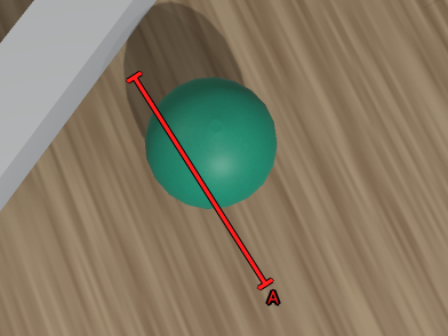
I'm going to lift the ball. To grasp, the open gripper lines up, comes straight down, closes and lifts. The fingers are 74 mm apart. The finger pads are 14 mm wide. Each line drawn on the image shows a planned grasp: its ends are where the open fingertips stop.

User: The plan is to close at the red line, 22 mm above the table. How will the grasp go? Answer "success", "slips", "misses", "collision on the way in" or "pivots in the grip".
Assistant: success
